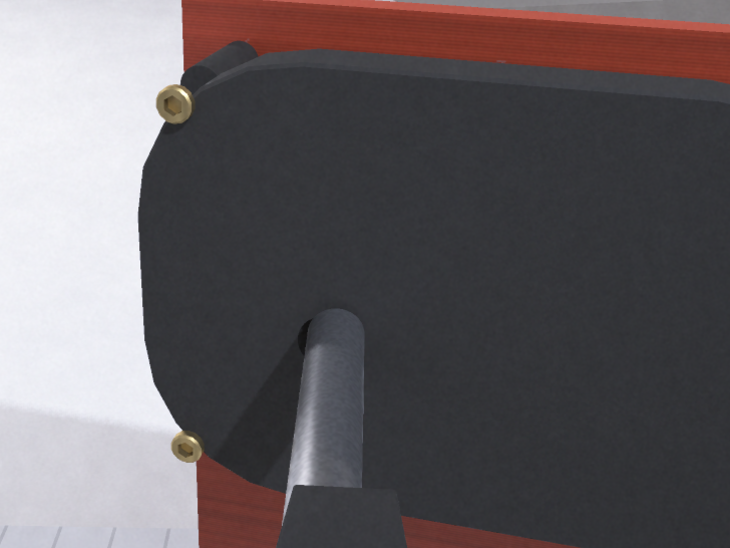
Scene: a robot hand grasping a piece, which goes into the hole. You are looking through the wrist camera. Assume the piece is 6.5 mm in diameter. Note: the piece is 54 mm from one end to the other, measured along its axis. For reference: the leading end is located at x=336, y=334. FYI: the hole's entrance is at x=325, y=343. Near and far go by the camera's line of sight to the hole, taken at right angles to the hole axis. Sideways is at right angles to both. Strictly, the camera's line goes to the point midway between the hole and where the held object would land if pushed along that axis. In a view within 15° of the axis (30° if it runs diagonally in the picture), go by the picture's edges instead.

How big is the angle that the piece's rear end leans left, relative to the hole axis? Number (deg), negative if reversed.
-10.0
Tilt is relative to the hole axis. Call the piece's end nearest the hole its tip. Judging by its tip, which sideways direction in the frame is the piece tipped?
Left
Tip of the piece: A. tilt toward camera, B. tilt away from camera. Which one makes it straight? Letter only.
A
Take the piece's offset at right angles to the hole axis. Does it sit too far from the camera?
No.
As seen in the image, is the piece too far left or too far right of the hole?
Too far right
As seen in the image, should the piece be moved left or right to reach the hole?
Left
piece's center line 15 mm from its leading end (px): x=330, y=405
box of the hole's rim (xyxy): [297, 316, 354, 368]
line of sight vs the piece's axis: 28.2°
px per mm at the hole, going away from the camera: 7.4
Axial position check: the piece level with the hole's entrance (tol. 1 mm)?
yes
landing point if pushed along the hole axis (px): x=337, y=330
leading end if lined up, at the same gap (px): x=324, y=346
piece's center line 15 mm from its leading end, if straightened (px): x=301, y=404
